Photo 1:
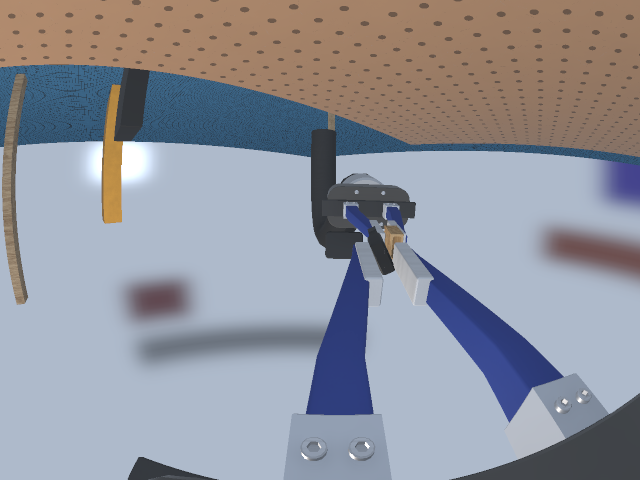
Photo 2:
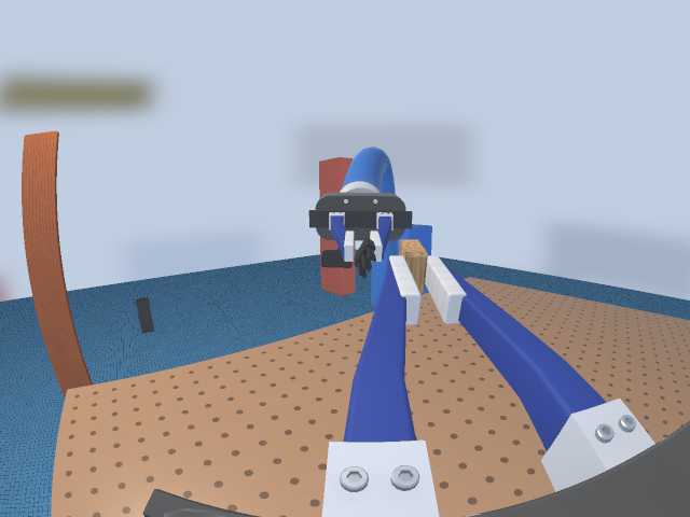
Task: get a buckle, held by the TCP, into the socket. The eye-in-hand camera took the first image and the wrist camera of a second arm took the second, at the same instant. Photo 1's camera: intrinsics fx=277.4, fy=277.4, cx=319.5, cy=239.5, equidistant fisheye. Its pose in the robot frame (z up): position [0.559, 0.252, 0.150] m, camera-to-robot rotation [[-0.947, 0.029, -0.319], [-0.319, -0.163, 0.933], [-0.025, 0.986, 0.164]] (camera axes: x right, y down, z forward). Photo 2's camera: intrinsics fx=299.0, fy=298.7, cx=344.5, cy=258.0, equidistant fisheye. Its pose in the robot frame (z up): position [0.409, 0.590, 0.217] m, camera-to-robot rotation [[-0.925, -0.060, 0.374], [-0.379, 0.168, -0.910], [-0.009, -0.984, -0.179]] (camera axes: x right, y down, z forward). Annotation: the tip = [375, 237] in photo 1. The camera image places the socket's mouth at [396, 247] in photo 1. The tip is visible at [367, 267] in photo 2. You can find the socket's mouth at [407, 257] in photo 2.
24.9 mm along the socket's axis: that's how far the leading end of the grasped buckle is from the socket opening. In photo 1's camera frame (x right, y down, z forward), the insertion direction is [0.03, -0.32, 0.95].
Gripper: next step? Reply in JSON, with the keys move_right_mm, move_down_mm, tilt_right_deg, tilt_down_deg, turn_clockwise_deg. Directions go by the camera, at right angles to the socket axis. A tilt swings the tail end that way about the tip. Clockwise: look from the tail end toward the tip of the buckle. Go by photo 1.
{"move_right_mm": 21.3, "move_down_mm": 16.1, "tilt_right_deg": 3, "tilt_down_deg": -1, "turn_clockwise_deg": 28}
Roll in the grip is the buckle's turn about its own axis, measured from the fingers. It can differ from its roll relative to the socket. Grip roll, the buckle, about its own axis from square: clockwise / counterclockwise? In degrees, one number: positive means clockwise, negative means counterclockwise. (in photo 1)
-28
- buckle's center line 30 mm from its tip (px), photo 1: [381, 254]
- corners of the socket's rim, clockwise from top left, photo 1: [393, 236], [401, 236], [399, 258], [390, 258]
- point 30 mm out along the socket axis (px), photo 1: [406, 262]
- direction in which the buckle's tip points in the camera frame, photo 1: [0.08, -0.33, 0.94]
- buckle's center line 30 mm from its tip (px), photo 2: [364, 252]
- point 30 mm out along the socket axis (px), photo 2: [400, 242]
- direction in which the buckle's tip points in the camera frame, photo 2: [0.01, 0.35, -0.94]
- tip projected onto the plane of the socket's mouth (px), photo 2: [369, 283]
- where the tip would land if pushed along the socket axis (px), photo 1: [370, 226]
